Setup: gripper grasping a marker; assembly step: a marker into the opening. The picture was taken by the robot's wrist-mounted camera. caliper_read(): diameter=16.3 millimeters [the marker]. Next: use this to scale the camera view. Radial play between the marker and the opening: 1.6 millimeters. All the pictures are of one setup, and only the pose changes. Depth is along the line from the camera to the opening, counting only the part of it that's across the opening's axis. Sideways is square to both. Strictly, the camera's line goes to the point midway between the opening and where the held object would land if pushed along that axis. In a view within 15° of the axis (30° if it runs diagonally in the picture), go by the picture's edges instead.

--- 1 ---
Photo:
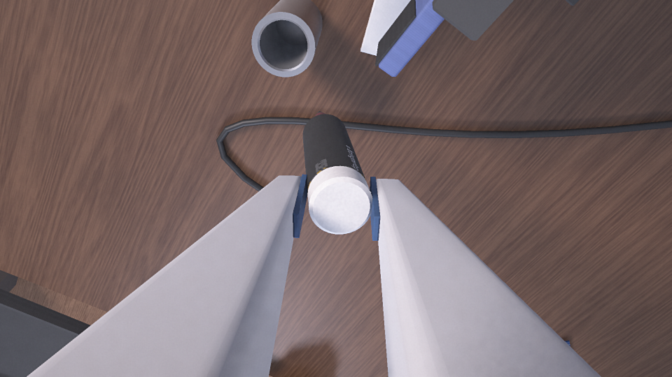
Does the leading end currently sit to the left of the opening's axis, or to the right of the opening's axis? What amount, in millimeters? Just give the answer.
23 mm right
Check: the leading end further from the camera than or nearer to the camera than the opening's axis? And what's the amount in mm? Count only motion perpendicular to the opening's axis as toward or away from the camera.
21 mm further
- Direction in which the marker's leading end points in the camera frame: [-0.09, -0.42, 0.90]

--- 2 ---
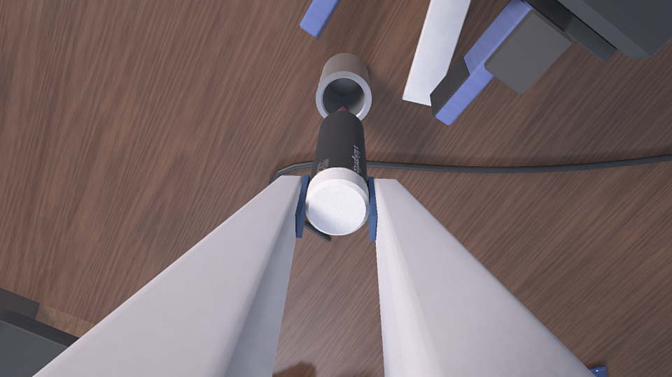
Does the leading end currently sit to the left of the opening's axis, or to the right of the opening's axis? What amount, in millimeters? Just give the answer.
0 mm
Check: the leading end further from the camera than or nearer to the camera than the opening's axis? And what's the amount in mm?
0 mm
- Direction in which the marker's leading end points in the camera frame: [0.03, -0.45, 0.89]

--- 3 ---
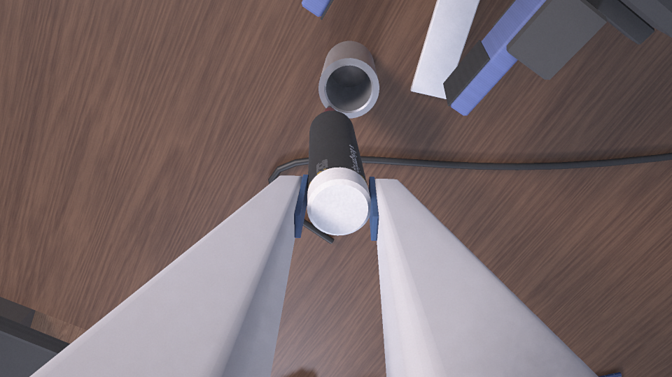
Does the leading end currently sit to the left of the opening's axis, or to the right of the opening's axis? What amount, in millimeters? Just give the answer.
8 mm left
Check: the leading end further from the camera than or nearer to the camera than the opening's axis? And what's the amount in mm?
9 mm further
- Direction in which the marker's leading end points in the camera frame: [-0.04, -0.45, 0.89]
